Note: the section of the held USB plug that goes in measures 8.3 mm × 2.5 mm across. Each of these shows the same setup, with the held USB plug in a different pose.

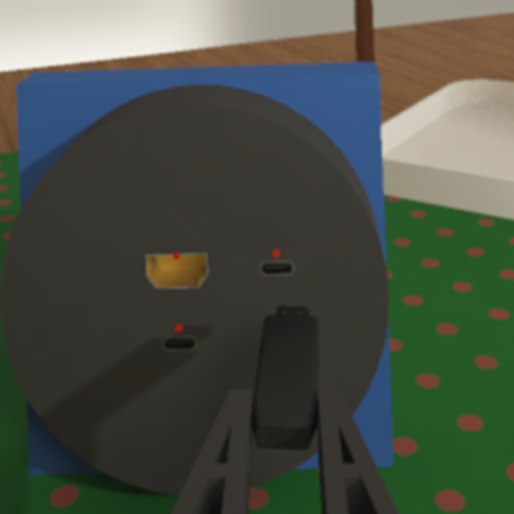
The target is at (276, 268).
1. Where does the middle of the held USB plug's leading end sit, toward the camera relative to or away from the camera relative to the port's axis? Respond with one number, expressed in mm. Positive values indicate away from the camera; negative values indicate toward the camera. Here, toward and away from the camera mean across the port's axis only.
-2
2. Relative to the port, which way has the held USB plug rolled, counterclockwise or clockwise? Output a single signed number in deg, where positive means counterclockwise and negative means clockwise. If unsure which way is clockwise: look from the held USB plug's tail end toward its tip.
-2
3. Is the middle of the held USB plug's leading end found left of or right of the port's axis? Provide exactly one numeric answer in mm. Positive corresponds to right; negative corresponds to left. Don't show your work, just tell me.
+5
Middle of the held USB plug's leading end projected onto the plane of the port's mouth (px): (293, 261)

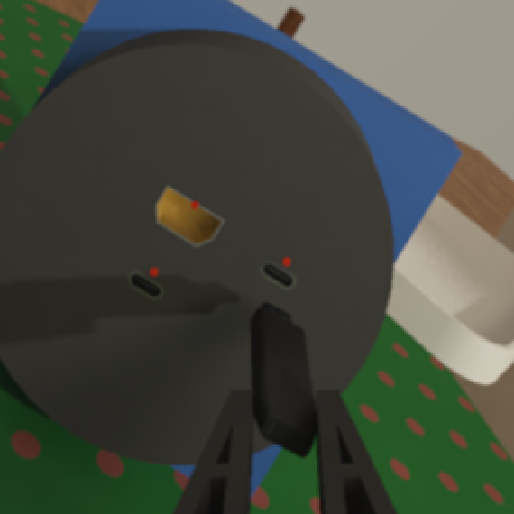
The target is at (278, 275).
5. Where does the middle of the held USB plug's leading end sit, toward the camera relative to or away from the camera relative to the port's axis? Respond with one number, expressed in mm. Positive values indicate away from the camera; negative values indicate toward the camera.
+4
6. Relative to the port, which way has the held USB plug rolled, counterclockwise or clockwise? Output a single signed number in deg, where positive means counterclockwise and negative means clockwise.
+2
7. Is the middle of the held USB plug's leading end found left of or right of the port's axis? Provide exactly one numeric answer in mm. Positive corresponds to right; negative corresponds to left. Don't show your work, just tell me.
0
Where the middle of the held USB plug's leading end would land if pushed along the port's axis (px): (276, 290)

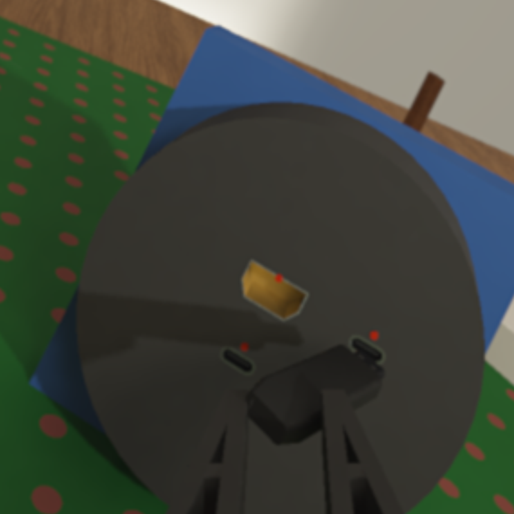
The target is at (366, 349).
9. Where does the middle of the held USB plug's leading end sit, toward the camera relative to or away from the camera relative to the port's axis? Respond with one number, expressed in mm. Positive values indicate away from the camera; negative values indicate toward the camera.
-5
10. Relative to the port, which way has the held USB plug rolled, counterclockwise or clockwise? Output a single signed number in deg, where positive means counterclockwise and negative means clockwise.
+1
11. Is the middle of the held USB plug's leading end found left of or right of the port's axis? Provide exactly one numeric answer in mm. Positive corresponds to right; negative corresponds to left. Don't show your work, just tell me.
+1
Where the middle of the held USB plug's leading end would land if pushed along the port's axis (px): (374, 331)

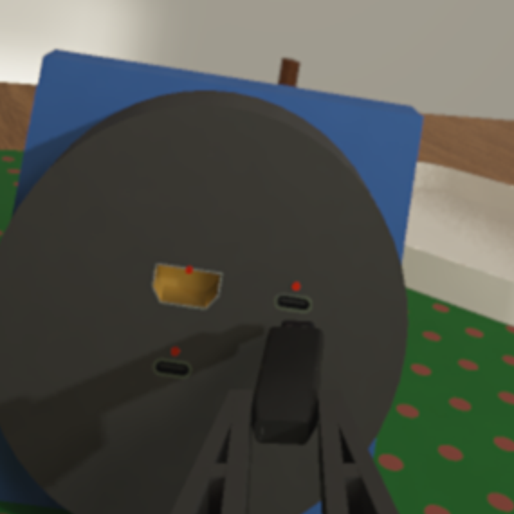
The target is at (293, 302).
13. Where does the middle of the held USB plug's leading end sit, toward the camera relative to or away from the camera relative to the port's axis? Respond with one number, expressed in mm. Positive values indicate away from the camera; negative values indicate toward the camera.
+1
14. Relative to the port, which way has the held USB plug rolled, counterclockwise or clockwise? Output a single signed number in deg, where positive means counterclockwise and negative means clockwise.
+10
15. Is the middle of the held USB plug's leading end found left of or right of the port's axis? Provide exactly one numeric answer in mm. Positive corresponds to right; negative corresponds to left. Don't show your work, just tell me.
0
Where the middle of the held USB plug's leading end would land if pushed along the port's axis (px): (294, 307)

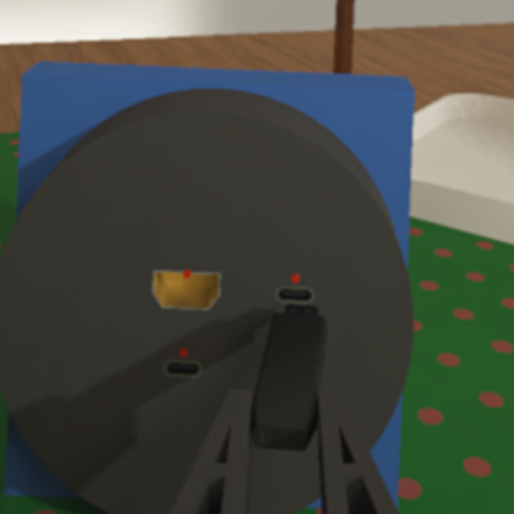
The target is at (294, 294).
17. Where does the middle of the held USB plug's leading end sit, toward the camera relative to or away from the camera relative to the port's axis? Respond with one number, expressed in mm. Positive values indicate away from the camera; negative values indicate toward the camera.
-1
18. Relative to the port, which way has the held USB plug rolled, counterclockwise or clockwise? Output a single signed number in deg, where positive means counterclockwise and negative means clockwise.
+2
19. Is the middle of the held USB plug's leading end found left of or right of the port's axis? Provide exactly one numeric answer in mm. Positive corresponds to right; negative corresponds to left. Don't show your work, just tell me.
+2
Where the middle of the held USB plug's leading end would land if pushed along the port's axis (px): (301, 290)

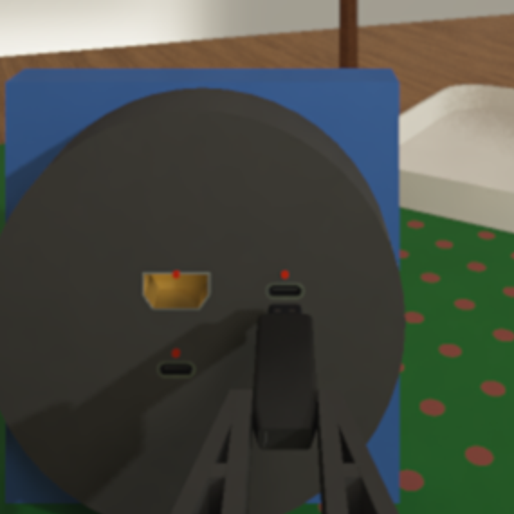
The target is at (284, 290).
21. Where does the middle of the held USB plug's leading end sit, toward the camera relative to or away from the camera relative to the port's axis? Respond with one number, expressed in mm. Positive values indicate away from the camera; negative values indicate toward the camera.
0
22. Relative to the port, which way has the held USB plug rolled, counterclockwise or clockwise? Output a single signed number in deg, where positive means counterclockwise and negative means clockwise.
0
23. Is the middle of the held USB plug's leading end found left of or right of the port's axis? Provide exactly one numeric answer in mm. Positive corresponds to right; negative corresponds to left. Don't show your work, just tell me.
0
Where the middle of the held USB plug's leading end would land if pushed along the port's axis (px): (284, 290)

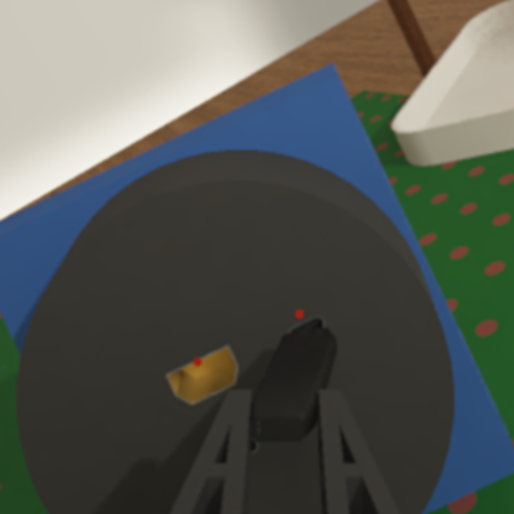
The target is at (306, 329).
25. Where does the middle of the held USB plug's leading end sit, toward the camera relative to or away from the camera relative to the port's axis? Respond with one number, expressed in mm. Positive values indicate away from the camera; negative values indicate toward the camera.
-1
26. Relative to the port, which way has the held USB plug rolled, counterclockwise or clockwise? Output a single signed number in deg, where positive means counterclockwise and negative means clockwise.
-20
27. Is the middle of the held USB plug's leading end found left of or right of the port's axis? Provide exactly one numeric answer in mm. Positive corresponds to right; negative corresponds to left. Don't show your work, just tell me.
+2
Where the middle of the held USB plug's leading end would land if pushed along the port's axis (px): (313, 326)

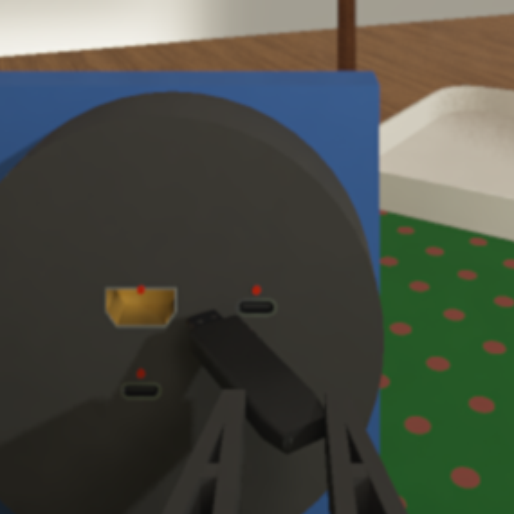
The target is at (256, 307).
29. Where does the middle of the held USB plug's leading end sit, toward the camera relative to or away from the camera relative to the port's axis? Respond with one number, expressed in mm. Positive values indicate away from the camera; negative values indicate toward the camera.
+3
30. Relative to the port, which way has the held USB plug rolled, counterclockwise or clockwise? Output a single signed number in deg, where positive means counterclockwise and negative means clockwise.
+1
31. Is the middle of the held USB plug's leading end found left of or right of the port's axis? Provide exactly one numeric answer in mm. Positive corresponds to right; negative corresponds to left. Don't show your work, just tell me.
-13
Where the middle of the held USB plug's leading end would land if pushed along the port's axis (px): (202, 312)
